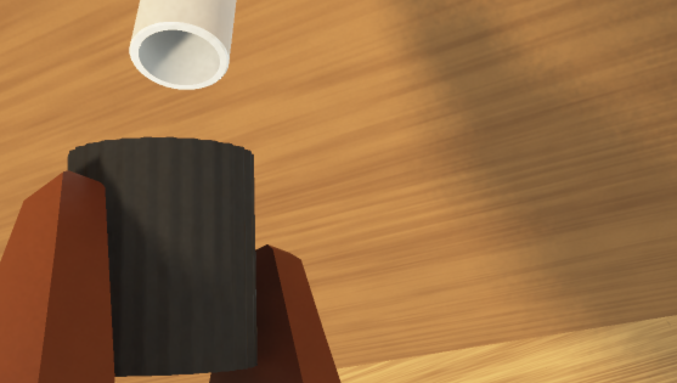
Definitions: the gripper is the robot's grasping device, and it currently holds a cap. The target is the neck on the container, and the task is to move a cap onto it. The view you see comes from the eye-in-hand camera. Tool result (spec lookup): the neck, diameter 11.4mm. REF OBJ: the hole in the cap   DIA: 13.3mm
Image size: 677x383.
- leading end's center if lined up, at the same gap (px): (162, 156)
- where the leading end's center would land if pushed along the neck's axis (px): (179, 58)
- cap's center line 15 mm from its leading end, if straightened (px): (140, 289)
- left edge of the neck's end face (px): (129, 49)
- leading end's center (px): (162, 156)
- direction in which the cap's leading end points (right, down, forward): [-0.03, -0.98, 0.20]
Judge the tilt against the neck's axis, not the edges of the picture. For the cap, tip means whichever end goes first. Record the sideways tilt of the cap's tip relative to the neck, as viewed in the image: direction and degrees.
Left, 9°
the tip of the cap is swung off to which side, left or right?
left
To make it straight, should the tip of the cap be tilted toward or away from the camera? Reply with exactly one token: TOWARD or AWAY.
AWAY
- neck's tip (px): (179, 58)
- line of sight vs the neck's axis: 49 degrees
